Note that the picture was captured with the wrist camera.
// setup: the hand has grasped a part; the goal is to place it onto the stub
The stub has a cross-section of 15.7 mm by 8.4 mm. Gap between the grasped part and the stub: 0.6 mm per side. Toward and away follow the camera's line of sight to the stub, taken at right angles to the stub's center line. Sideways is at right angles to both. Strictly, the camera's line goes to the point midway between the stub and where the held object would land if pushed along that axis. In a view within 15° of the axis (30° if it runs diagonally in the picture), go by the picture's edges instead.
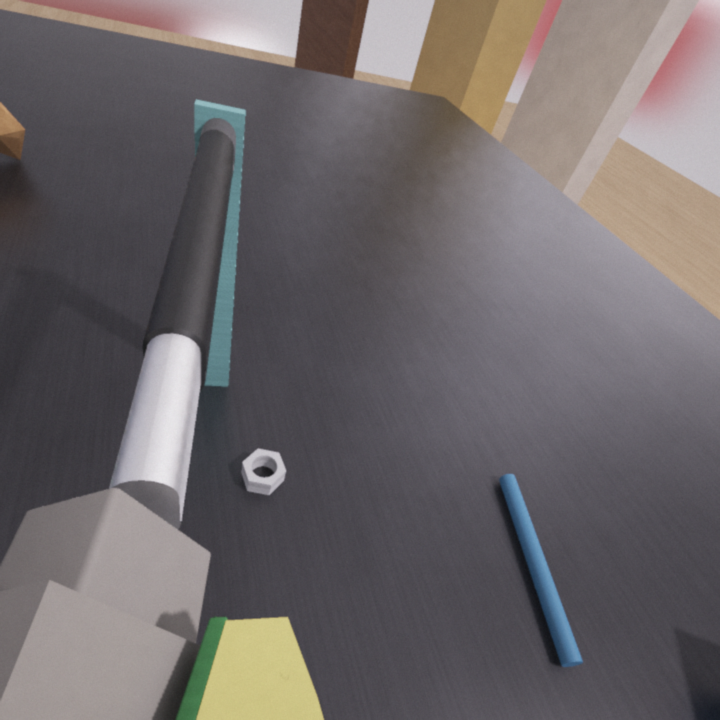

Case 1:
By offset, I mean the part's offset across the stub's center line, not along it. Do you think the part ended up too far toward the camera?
No

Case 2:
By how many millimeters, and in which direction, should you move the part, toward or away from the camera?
2.4 mm toward the camera

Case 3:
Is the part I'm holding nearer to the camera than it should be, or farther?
It's farther than it should be.

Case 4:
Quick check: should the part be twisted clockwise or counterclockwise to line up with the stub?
clockwise

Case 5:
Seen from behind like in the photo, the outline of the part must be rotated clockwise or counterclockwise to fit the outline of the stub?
clockwise

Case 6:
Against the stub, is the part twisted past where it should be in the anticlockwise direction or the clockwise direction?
anticlockwise

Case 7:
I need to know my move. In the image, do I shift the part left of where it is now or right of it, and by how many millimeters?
Right of it, 1.7 mm

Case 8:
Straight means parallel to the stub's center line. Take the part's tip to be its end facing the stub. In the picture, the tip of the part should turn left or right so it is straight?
left
